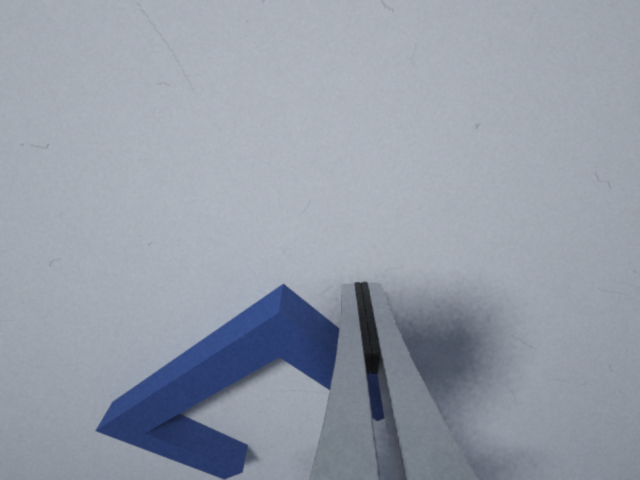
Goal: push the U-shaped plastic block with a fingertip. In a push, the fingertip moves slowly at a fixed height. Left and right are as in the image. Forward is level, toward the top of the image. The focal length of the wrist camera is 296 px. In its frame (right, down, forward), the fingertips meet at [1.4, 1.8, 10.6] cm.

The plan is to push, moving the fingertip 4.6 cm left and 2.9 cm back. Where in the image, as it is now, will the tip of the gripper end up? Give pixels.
[244, 342]

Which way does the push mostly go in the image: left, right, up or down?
left

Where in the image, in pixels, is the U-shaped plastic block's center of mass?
[227, 395]

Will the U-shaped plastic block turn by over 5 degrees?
Yes.
